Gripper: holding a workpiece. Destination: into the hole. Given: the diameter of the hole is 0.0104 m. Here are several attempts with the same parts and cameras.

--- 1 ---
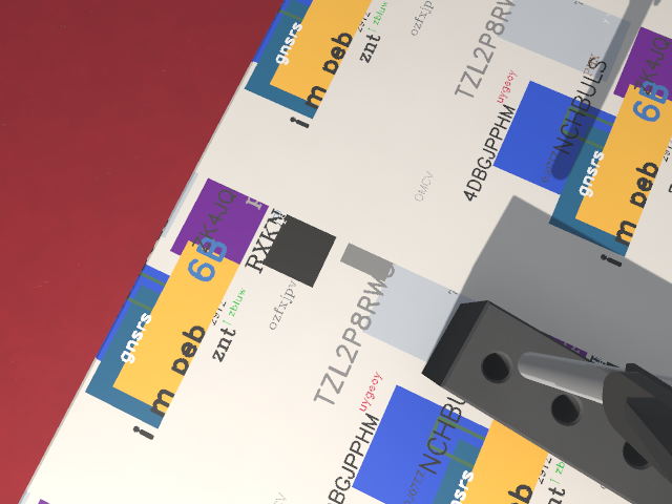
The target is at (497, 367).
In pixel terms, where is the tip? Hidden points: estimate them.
(530, 365)
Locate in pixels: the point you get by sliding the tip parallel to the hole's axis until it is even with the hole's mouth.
(503, 358)

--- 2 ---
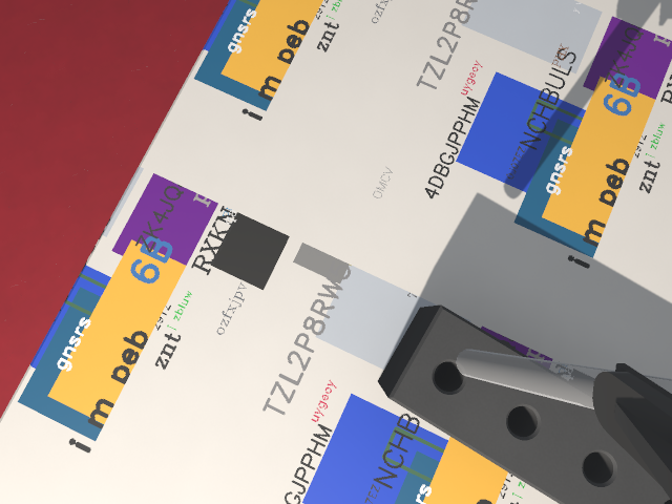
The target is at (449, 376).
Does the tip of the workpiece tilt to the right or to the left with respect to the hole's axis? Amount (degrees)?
15° left
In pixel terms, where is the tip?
(467, 362)
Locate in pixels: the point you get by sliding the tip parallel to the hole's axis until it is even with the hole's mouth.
(455, 358)

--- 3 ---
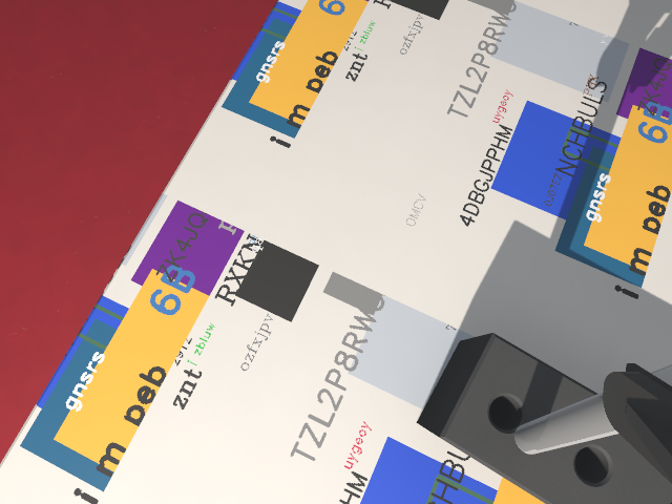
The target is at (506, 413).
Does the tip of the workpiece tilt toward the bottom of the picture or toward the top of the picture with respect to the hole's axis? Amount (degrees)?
14° down
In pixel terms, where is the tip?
(527, 439)
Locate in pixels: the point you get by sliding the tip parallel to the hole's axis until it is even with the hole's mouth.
(525, 438)

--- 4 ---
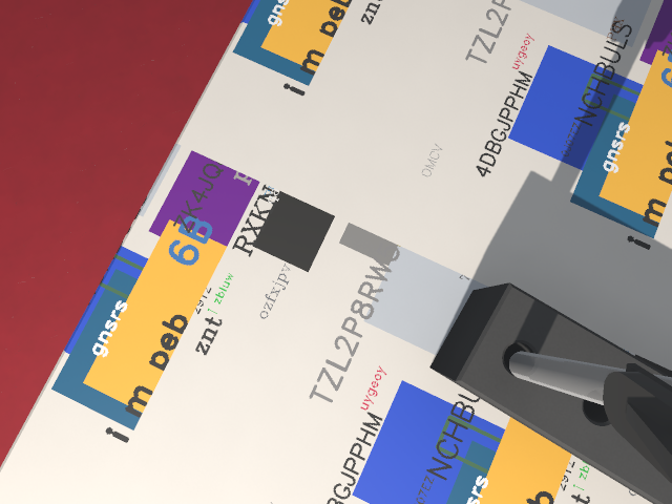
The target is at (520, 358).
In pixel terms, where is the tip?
(521, 364)
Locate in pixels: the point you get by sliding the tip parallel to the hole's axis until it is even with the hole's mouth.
(518, 364)

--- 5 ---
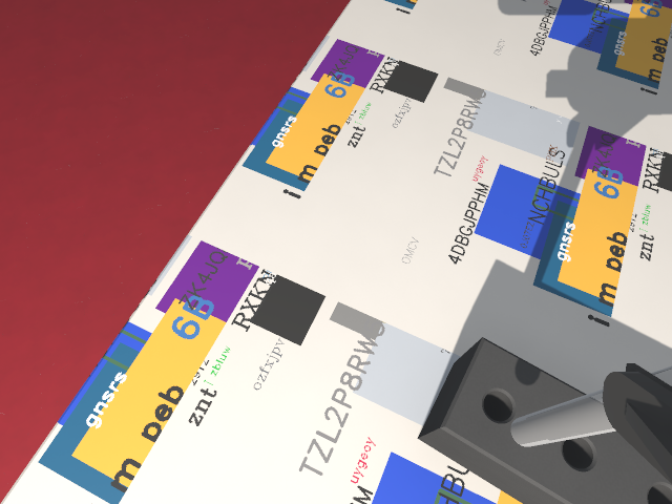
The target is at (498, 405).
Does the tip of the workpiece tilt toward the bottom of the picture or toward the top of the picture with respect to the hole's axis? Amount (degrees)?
0°
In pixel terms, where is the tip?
(523, 432)
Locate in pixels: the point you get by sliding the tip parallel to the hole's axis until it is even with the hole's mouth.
(503, 437)

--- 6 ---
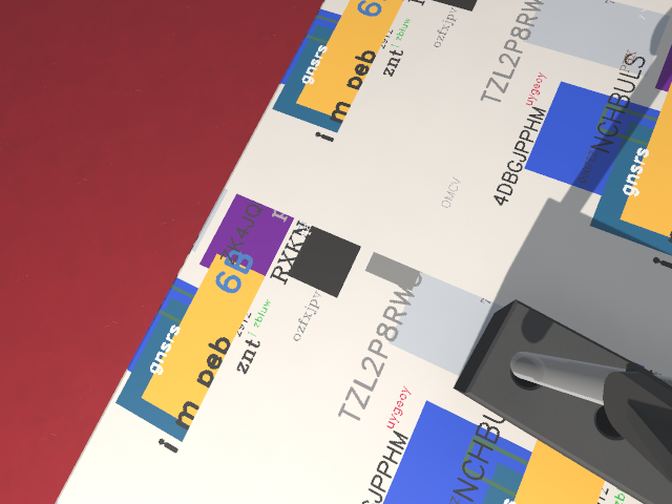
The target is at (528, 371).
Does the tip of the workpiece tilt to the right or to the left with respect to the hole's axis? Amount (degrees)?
8° left
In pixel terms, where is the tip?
(522, 364)
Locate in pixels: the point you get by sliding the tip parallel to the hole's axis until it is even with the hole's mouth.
(515, 365)
